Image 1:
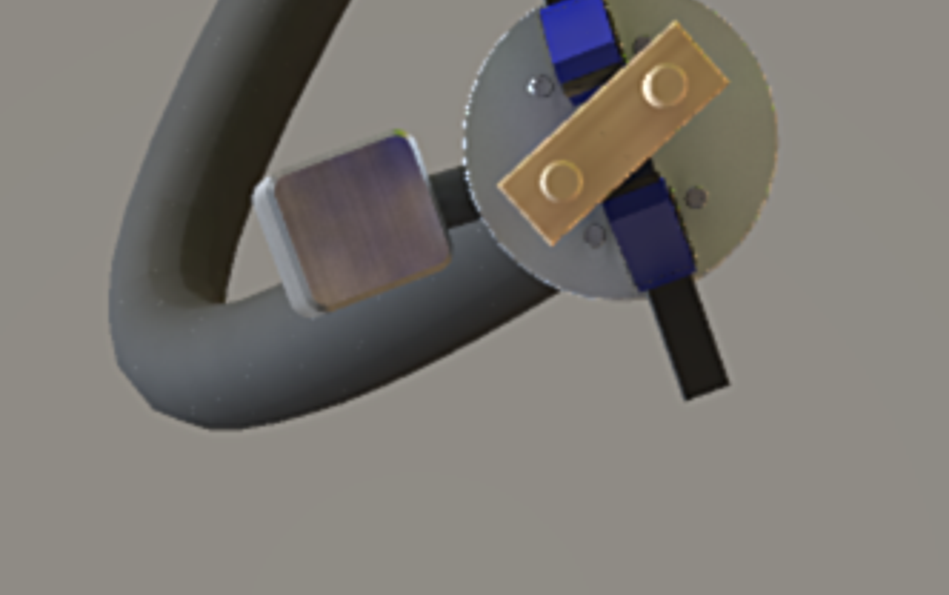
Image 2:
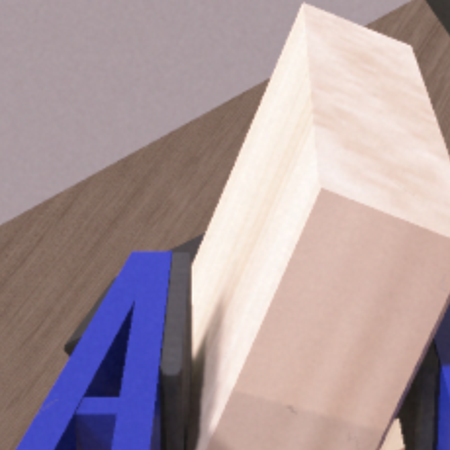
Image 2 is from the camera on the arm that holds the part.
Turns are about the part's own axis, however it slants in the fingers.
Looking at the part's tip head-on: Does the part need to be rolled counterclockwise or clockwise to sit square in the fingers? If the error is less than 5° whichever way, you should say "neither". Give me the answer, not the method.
Clockwise
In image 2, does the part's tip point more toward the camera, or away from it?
Away
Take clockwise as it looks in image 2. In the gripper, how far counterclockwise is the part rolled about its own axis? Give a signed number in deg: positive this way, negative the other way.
-22.0
